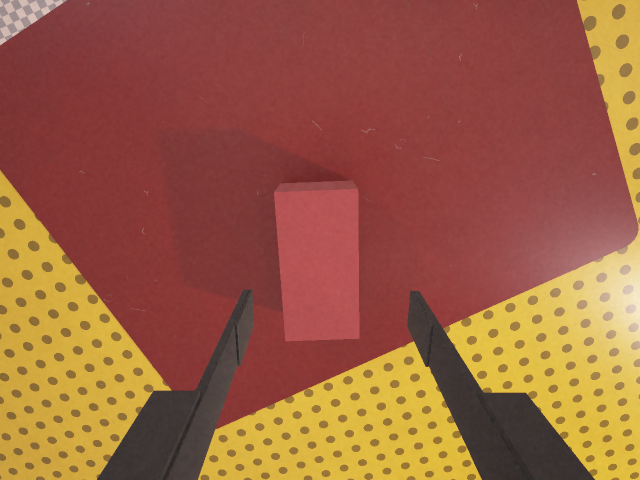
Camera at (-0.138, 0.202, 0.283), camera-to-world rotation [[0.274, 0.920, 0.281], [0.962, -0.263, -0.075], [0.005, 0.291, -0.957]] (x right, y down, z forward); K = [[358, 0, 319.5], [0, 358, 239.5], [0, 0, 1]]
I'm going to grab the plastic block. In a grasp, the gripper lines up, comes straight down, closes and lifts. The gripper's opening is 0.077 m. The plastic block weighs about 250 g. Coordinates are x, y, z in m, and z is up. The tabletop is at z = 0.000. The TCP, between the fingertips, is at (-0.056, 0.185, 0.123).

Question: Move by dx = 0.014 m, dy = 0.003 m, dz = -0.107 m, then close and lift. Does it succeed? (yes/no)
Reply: no

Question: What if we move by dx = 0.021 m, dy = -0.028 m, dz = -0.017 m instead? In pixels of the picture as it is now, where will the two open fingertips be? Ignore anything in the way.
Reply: (224, 338) and (360, 339)

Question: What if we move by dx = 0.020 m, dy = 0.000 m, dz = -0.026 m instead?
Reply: (272, 316) and (404, 317)

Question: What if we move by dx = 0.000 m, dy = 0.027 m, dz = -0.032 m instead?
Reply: (306, 269) and (440, 270)

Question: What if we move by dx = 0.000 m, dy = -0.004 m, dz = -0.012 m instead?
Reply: (250, 298) and (396, 299)

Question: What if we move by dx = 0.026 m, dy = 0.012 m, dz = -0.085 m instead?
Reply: (300, 279) and (404, 280)

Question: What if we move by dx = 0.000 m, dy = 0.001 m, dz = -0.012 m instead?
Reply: (260, 295) and (405, 296)

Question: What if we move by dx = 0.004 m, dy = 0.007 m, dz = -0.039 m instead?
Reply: (278, 279) and (405, 280)

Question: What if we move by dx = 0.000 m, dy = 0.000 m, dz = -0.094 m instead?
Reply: (275, 248) and (378, 249)
